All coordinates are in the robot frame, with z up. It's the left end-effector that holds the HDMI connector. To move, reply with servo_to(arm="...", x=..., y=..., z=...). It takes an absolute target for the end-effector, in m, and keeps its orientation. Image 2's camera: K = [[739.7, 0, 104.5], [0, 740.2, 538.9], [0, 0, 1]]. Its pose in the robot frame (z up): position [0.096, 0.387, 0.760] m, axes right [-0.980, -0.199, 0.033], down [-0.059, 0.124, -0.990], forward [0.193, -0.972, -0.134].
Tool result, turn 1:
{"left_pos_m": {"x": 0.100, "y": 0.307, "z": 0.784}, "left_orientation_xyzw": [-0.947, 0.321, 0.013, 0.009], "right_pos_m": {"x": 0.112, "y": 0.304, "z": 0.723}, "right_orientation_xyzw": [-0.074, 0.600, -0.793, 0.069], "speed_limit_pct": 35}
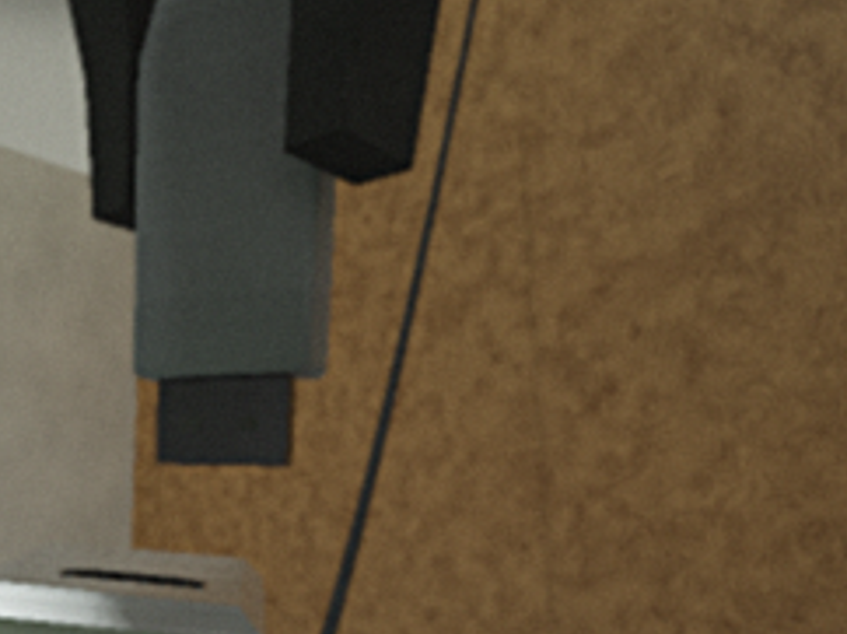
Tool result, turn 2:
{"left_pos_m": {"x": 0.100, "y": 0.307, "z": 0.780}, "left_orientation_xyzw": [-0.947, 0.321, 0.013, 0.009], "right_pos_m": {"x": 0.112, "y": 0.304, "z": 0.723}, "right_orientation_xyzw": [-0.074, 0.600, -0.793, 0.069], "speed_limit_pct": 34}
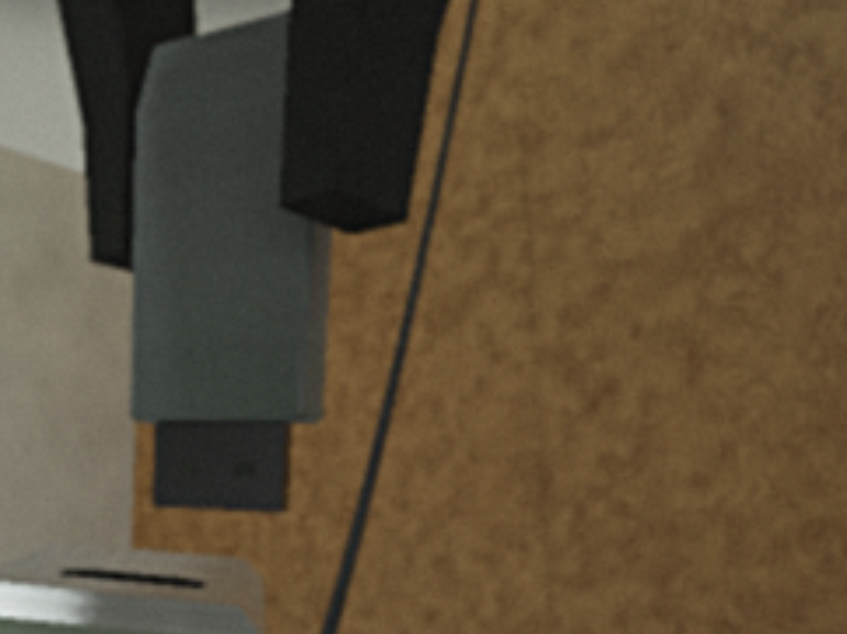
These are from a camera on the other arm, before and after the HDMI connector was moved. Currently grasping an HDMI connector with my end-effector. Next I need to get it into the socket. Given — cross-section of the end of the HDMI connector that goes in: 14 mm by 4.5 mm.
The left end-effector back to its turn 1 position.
servo_to(arm="left", x=0.100, y=0.307, z=0.784)

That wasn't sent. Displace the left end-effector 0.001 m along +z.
servo_to(arm="left", x=0.100, y=0.307, z=0.781)
